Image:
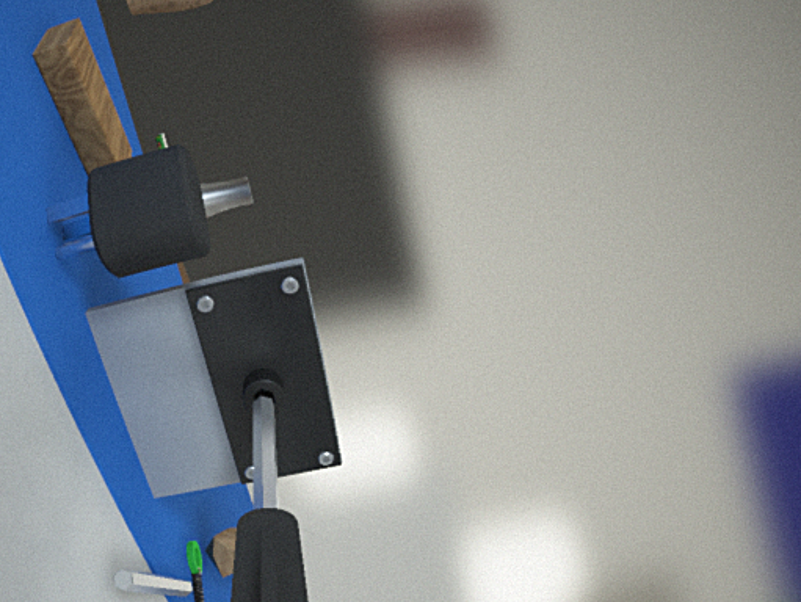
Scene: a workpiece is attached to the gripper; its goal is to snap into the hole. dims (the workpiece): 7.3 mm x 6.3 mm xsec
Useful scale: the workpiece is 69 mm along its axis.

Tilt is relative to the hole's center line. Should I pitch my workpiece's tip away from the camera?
Yes.

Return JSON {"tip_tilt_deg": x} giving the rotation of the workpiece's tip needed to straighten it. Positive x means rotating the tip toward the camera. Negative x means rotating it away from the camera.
{"tip_tilt_deg": -6.3}

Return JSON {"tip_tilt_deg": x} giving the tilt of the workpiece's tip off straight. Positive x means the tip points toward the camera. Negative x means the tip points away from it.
{"tip_tilt_deg": 6.3}
